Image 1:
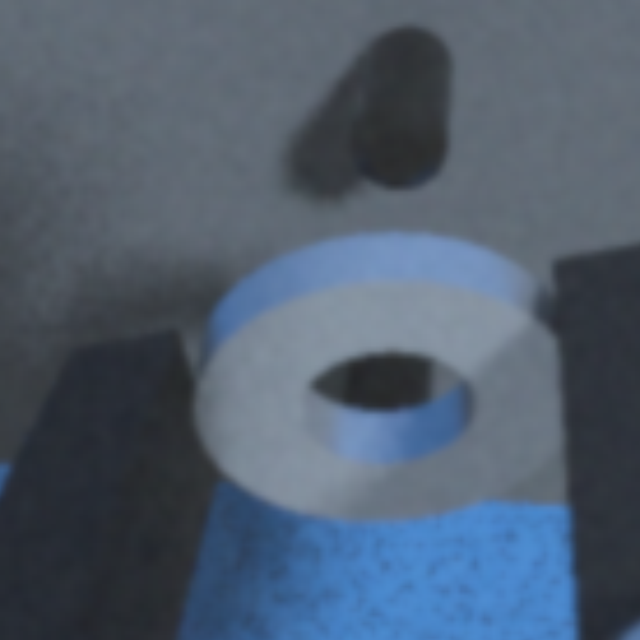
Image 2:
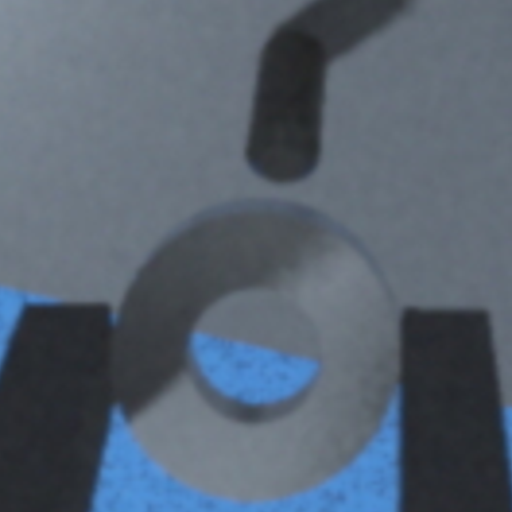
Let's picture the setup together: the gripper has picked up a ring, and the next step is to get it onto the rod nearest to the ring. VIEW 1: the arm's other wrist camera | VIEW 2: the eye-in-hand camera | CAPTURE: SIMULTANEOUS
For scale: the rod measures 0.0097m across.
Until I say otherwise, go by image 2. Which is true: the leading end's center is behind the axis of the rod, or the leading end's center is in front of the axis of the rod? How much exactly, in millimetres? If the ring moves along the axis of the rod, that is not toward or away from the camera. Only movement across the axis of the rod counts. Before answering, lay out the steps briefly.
Image 2: leading end at x=259, y=337, rod at x=281, y=163
Image 1: leading end at x=385, y=358, rod at x=398, y=154
Let g be the gap along the axis, d the offset away from image 2's camera, and s the offset to the right in image 2
s ≈ -0.3 mm
In image 2 it looks 17.7 mm out along the axis: 0.61 g + 0.79 d = 17.7
In image 1 it looks 16.1 mm out along the axis: 0.41 g - 0.88 d + 0.23 s = 16.1
Solving: g = 32.9 mm, d = -3.0 mm
Final answer: In front, 3.0 mm

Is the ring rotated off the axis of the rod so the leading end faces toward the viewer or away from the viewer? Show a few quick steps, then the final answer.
If it were straight, the ring would be seen about 43° from end-on
It's seen about 22° from end-on
Its rear end leans 43 - 22 = 21° toward the viewer, so its leading end points away from the viewer
Final answer: Away

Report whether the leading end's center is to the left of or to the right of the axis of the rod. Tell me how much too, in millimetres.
Left, 0.3 mm
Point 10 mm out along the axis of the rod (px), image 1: x=392, y=199
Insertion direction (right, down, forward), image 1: [0.04, -0.28, 0.96]
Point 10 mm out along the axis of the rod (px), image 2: x=275, y=216
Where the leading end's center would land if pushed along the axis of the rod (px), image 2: x=281, y=143
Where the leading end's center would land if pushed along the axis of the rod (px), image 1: x=405, y=182

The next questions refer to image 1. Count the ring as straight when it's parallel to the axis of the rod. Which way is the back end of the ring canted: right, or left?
It's canted right.
